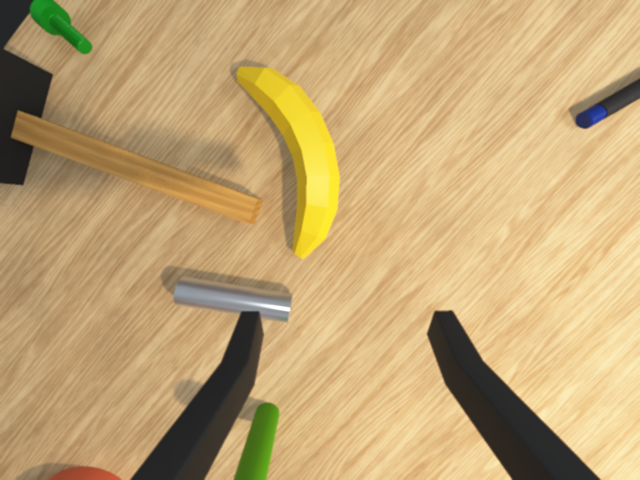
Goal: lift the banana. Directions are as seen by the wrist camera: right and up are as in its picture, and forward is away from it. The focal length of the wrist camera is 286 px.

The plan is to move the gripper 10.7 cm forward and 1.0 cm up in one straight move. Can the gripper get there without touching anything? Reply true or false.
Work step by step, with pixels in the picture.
Path of the gripper's tip: [346, 323] to [333, 269]
Height above the table: 14.6 cm to 3.9 cm
Nothing is in the way.
Answer: true
